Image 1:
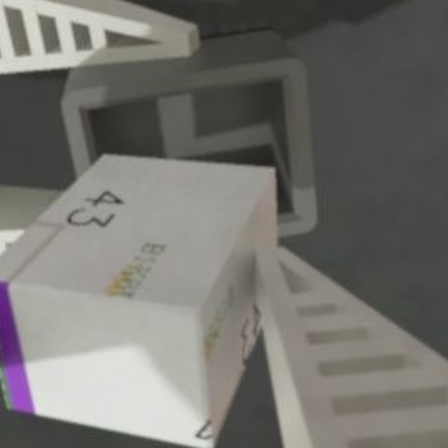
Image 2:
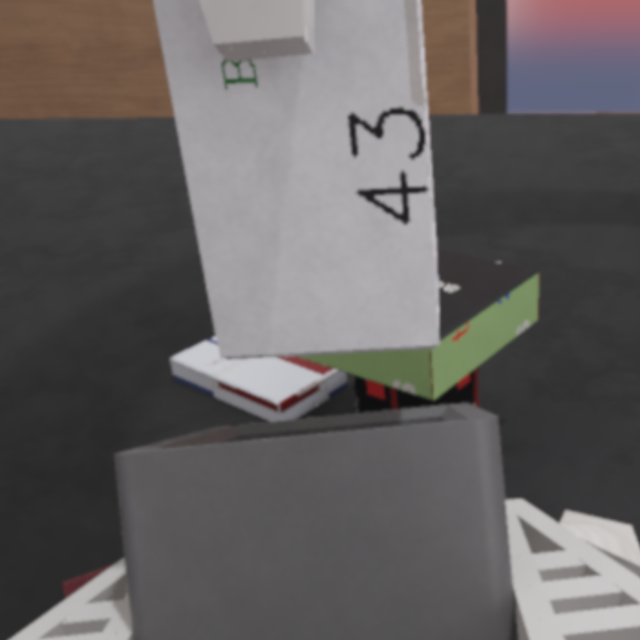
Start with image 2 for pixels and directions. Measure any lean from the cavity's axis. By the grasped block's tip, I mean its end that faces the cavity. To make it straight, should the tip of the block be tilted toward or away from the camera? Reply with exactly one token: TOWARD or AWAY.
TOWARD

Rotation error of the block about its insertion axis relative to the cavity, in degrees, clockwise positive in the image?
+3

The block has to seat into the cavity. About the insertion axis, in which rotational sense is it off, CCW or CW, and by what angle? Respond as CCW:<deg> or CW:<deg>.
CW:3

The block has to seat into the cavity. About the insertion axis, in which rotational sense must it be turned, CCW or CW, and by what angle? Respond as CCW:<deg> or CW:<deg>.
CCW:3

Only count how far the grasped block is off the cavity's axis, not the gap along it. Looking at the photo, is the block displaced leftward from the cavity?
No

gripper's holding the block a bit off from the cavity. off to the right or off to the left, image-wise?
to the right

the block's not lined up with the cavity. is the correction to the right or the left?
to the left

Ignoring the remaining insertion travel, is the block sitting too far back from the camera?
No.

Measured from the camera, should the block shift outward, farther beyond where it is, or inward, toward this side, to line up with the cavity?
Outward

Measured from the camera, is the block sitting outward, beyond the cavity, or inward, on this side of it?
Inward
